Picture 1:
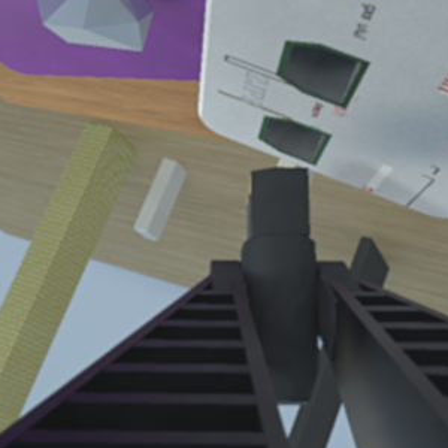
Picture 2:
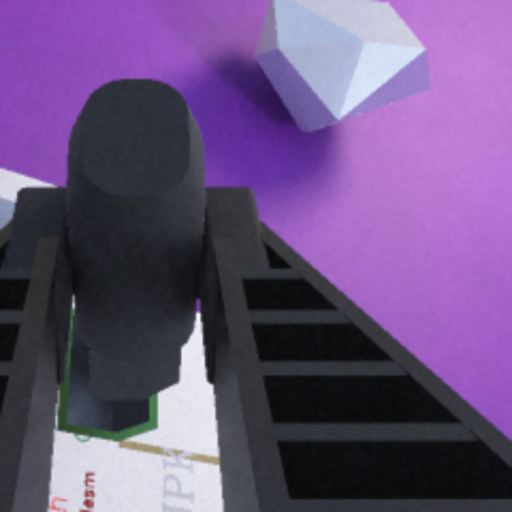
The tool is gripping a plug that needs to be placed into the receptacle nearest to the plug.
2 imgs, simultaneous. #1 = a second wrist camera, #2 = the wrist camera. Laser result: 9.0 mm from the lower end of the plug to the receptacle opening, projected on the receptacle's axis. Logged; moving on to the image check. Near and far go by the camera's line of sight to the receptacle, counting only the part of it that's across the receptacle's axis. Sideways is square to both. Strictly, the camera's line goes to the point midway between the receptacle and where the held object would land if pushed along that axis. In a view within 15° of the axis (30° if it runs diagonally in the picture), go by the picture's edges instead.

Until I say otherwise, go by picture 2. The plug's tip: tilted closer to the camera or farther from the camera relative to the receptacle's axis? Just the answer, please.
farther
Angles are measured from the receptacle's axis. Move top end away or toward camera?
away
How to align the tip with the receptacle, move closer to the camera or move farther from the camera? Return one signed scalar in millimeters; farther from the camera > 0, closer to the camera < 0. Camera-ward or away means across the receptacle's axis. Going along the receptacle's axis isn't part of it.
0
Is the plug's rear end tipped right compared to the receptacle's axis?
no
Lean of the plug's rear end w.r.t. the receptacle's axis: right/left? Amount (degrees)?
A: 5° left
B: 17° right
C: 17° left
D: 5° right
C
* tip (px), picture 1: (275, 179)
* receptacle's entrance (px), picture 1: (292, 139)
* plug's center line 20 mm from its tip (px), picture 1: (277, 280)
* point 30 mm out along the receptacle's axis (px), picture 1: (236, 278)
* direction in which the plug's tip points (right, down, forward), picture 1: [0.01, -0.97, 0.25]
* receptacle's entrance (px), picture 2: (109, 376)
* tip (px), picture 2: (135, 344)
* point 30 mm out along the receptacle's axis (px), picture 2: (205, 260)
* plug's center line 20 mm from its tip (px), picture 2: (135, 259)
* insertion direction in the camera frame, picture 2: [-0.37, 0.55, 0.75]
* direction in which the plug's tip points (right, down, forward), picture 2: [0.00, 0.59, 0.81]
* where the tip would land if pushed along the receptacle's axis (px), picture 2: (110, 375)
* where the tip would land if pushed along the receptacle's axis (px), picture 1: (291, 139)
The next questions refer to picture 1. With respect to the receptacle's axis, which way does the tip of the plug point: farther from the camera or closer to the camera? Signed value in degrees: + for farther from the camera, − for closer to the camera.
+1
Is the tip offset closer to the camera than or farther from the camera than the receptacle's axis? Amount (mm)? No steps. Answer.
0 mm
